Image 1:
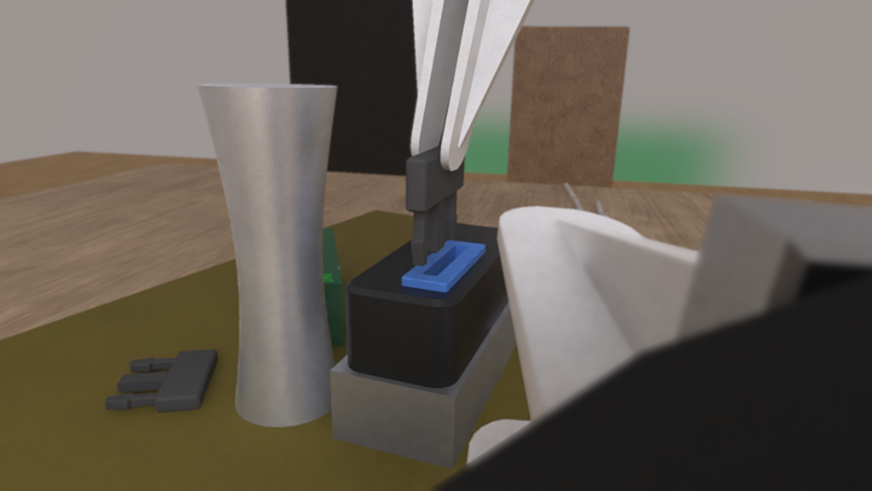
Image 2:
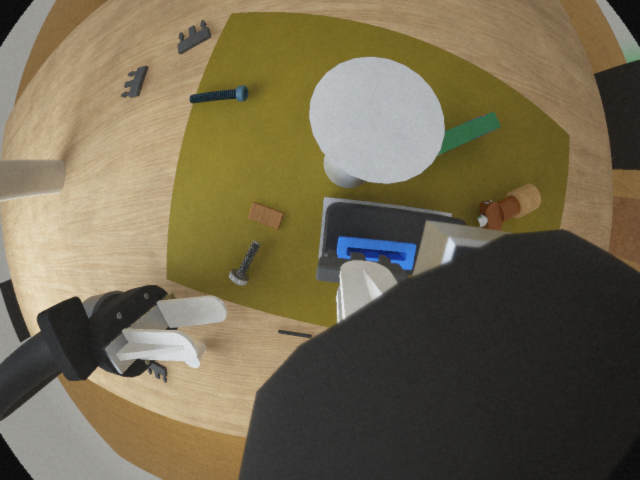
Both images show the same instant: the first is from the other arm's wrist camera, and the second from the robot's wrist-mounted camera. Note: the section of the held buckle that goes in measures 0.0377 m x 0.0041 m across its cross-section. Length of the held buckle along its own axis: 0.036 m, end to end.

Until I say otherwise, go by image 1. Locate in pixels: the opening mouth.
(447, 259)

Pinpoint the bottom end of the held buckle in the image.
(435, 250)

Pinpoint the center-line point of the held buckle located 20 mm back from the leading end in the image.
(436, 195)

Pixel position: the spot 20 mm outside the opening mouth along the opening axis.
(448, 208)

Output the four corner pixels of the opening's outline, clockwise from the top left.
(421, 274), (456, 244), (469, 246), (436, 276)

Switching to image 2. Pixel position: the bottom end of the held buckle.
(356, 255)

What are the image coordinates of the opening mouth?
(377, 254)

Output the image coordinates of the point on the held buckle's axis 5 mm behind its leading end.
(357, 258)

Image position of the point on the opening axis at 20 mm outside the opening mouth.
(384, 263)

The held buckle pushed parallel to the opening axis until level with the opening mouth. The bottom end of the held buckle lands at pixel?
(355, 252)

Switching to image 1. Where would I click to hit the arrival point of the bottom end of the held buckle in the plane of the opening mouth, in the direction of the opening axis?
(434, 270)

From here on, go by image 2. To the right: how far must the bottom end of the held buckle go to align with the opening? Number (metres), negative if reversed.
0.0142

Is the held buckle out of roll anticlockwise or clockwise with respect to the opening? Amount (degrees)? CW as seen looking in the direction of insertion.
0°

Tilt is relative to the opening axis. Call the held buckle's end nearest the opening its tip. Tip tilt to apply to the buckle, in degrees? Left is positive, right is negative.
+2°

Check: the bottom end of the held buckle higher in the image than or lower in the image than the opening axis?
Higher
